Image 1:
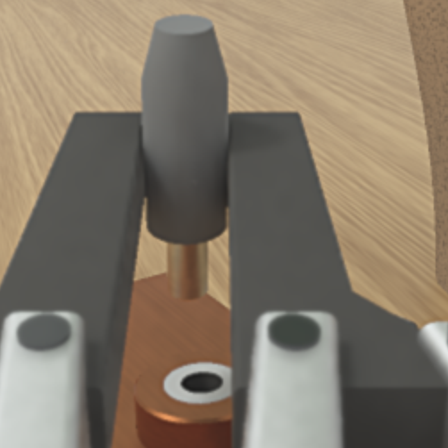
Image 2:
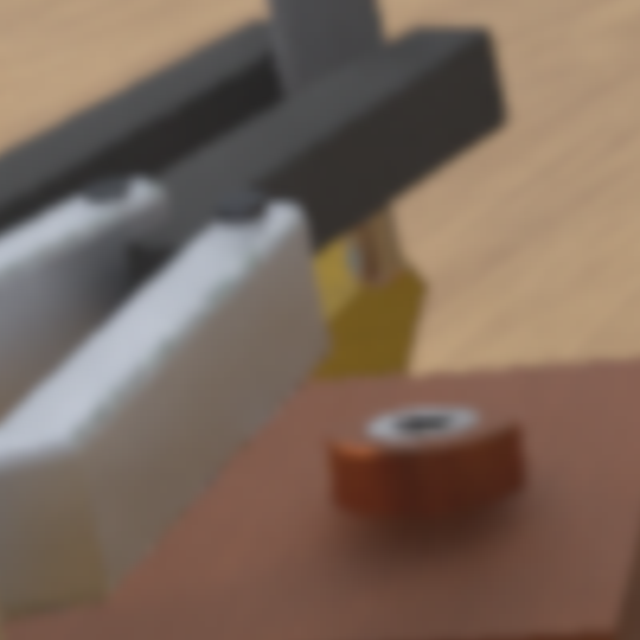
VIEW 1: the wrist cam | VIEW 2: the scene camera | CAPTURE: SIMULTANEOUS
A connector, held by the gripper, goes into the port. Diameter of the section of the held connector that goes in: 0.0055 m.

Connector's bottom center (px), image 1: (188, 293)
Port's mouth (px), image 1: (201, 382)
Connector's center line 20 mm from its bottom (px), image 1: (185, 162)
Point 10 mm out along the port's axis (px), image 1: (198, 319)
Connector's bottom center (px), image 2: (378, 277)
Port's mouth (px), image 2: (422, 423)
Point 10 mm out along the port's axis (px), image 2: (410, 324)
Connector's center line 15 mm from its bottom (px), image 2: (349, 134)
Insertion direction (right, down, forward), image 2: [0.13, 0.99, 0.11]
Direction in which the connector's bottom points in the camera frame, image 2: [0.21, 0.94, 0.25]
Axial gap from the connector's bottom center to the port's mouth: 15.2 mm
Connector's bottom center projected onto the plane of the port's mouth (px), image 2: (397, 429)
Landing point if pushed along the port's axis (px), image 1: (193, 392)

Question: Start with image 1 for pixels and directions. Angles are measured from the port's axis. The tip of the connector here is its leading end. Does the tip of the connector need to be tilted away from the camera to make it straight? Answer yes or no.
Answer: no

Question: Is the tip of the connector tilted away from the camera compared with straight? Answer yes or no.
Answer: yes

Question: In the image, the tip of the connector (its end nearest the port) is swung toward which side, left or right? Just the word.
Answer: left

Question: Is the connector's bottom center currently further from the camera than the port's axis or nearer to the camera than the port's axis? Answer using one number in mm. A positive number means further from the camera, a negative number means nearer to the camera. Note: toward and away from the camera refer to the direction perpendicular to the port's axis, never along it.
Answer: -2.4

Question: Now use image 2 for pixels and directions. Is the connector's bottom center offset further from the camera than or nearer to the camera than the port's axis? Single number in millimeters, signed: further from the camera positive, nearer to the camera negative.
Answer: -1.2
